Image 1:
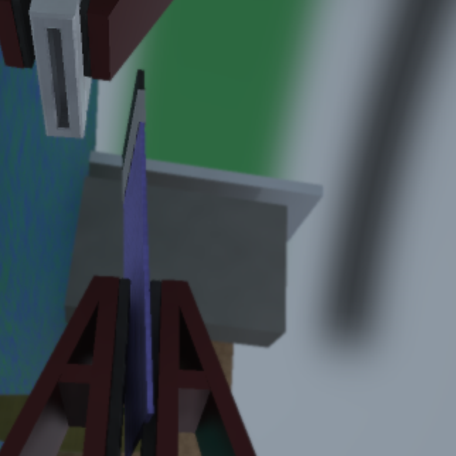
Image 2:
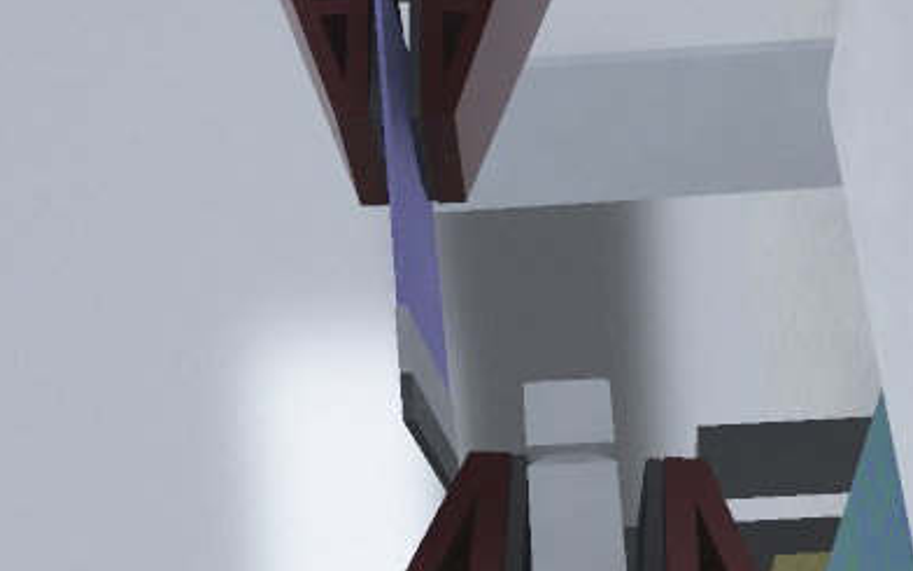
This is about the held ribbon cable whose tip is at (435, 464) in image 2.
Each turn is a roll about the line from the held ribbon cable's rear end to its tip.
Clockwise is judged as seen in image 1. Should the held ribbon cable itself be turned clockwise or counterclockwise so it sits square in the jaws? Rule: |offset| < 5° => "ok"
counterclockwise
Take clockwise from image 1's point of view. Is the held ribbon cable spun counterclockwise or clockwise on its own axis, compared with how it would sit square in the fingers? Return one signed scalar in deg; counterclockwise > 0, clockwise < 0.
-7
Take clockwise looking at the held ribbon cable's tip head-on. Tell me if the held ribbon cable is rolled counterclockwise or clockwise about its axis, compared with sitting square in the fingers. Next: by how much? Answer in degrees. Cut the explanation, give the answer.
7° counterclockwise
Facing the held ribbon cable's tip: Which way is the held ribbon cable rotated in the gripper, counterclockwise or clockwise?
counterclockwise
